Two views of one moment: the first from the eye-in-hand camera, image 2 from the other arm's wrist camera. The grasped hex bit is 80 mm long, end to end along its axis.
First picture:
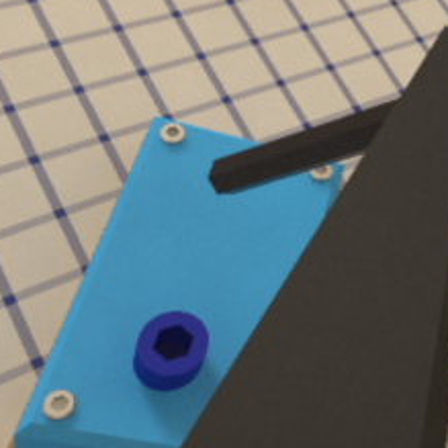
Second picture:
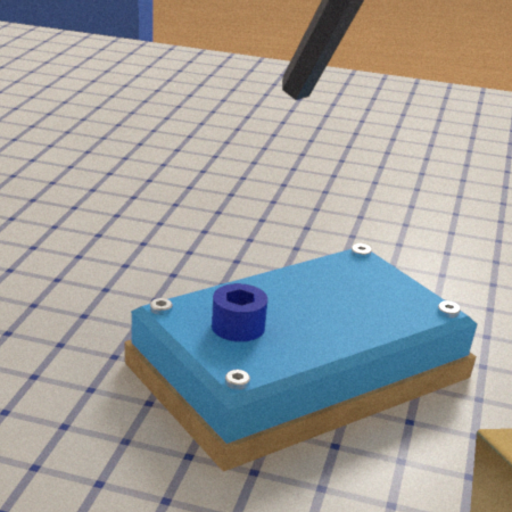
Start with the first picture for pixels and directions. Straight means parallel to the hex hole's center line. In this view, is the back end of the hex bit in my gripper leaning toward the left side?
No
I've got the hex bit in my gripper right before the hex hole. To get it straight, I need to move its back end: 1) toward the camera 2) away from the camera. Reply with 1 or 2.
2
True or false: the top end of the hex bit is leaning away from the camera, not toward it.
False
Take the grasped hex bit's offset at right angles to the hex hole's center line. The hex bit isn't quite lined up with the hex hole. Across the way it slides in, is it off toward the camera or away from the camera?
away
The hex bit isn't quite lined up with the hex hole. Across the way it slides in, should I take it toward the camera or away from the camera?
toward
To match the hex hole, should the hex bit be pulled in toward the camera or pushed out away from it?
Pulled in
